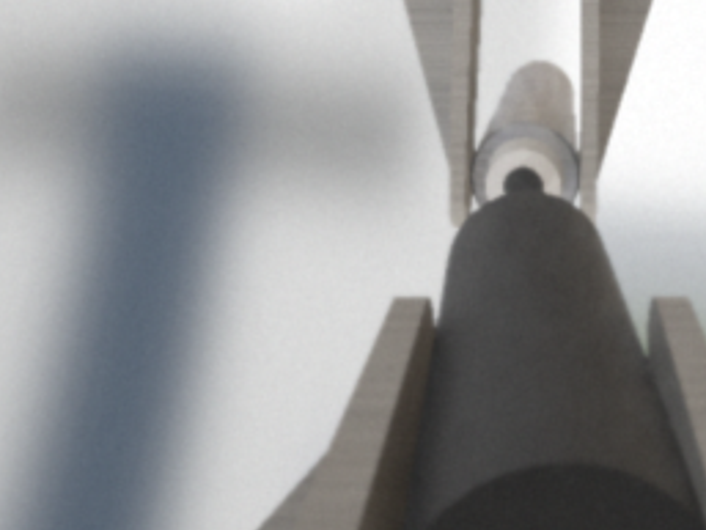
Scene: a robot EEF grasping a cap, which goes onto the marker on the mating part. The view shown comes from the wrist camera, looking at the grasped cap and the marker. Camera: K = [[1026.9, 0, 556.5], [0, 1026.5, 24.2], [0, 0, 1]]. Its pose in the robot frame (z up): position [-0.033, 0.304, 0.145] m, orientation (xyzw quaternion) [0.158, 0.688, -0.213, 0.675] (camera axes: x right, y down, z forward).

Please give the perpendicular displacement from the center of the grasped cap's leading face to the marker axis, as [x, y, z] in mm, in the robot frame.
[2.2, 3.3, 2.4]
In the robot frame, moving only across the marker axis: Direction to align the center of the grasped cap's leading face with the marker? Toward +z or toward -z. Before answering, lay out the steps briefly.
Move to the right ≈ -2.7 mm, along [-0.04, -0.07, -1.00]
Move toward the bottom of the picture ≈ 3.8 mm, along [0.56, 0.83, -0.08]
z: -2.7 × -1.0 + 3.8 × -0.08 = 2.4 mm
So: +z
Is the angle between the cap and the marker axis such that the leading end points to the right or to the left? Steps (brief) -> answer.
Leading end at (527, 269)
30 mm back along its center line: (539, 392)
If it were straight, that would be at (512, 391)
The difference has a component of 26.5 px to the right
At about 13.56 px/mm, that's 26.5 / 13.56 = 2.0 mm
Its back end leans asin(2.0 / 30) = 4° that way, so its leading end points to the left
So: Left
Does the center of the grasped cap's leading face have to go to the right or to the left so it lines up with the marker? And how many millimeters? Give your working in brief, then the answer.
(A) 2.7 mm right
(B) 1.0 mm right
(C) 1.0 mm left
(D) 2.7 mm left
Leading end at (527, 269), marker at (521, 194)
Gap along the axis ≈ 50.6 mm
Pushed straight on, it lands at (539, 169)
Its miss has a component of 17.5 px to the right
Scale that way ≈ 6.57 px/mm
Offset = 17.5 / 6.57 = 2.7 mm
So: D
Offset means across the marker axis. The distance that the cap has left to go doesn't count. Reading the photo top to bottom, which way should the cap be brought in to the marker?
Toward the bottom
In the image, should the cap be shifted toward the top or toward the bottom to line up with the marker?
Toward the bottom
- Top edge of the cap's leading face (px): (527, 190)
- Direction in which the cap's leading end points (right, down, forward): [-0.06, -0.06, 1.00]
